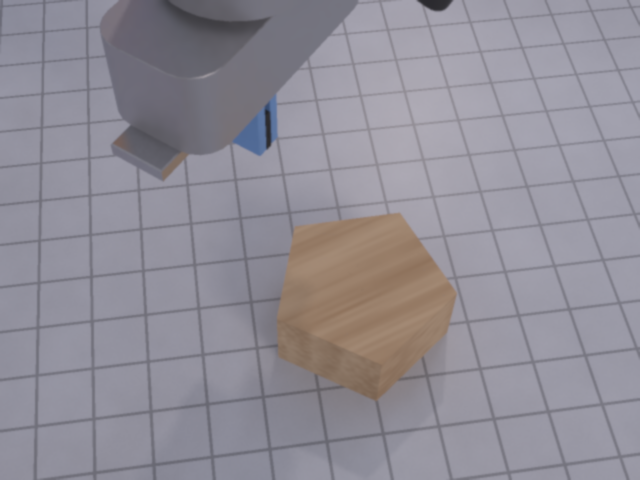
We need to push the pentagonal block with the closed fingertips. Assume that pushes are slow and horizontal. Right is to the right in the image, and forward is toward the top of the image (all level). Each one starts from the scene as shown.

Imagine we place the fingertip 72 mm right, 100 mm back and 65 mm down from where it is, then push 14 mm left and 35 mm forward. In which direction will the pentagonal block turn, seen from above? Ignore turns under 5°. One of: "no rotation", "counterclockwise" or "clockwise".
no rotation

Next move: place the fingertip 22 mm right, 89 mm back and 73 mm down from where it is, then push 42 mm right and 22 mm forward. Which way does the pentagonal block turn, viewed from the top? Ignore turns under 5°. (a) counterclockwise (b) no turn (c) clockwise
a

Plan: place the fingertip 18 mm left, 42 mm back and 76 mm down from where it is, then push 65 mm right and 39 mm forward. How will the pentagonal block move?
It slides, and turns clockwise by about 40° (seen from above).

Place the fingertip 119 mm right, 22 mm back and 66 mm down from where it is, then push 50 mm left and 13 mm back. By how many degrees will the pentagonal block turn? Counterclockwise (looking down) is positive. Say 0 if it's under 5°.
0

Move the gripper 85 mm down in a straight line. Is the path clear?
No

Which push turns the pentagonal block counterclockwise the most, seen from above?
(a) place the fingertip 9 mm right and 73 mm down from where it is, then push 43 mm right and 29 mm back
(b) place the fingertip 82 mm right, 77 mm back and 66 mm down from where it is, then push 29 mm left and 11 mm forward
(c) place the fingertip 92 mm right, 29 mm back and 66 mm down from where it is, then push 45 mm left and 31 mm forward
(c)

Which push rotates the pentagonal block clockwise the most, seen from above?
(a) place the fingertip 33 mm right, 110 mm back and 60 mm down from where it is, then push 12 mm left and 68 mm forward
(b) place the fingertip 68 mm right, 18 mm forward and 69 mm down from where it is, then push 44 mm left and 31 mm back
(a)

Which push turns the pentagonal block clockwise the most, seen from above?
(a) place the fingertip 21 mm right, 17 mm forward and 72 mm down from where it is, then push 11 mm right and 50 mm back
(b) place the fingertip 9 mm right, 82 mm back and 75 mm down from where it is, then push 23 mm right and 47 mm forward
(b)
